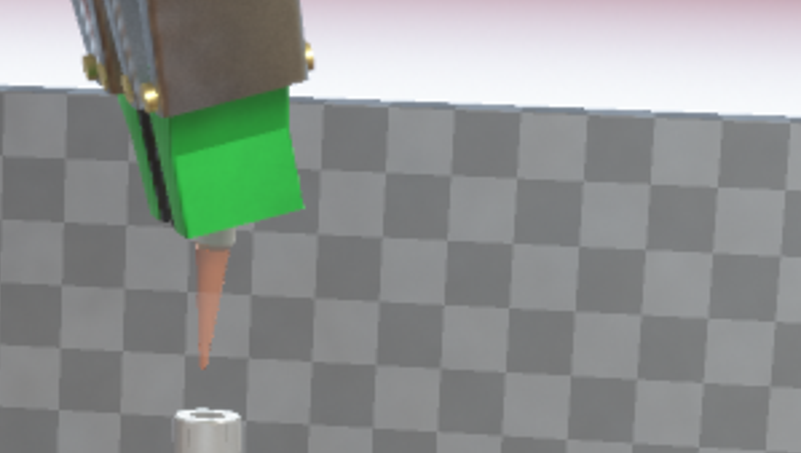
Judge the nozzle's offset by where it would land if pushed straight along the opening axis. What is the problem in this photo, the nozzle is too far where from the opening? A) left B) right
A
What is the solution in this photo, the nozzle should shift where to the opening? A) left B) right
B
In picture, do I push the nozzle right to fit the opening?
Yes
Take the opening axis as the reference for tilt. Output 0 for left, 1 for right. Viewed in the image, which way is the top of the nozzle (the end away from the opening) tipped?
1
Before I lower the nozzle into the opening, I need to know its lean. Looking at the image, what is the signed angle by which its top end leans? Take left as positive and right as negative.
-2.5°
